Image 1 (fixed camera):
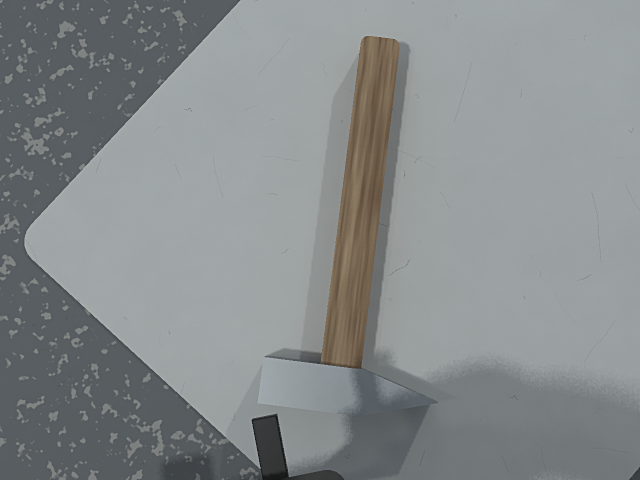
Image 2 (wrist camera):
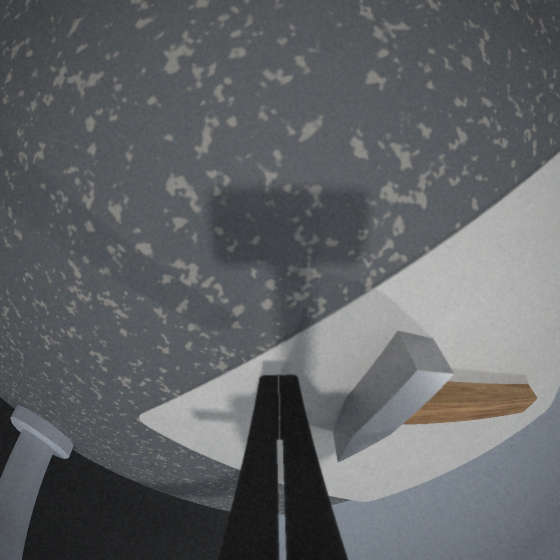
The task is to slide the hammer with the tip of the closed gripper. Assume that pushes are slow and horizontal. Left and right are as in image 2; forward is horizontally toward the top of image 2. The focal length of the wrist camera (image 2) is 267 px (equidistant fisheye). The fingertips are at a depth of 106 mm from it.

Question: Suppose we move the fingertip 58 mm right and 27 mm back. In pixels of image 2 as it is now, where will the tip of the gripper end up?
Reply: (389, 401)

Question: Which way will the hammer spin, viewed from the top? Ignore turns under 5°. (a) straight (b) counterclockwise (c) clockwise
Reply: a

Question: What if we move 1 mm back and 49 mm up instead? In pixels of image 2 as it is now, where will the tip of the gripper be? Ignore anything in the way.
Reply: (281, 492)

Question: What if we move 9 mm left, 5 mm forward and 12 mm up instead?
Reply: (256, 394)
